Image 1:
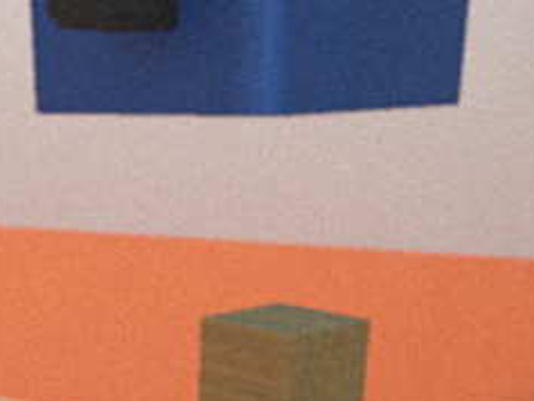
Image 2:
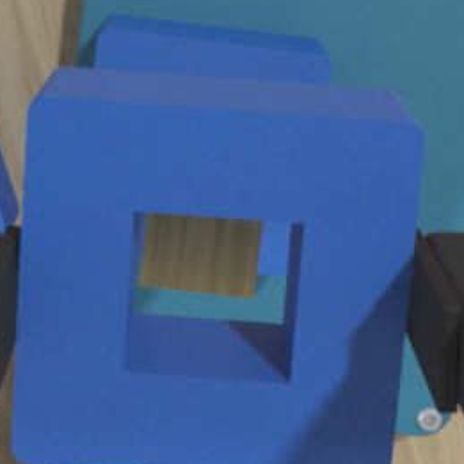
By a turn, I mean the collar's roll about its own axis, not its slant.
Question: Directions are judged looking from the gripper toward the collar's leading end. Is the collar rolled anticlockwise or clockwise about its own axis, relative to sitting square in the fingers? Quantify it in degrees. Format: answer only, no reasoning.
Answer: clockwise, 4 degrees

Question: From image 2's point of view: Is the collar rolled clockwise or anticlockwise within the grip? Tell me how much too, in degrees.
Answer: clockwise, 4 degrees

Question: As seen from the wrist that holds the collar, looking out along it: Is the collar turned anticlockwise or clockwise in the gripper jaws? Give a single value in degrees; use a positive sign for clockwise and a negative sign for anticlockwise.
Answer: 4
